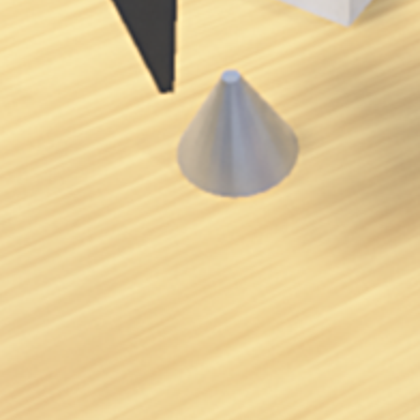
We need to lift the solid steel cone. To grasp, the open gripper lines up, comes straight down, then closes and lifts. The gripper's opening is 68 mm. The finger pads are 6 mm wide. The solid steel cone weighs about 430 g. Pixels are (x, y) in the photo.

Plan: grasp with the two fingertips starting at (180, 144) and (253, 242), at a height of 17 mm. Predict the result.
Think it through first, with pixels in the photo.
Way in: clear.
Between the pads: nothing. They close 3 mm to the side of it.
Answer: The fingers miss it, and close on air.
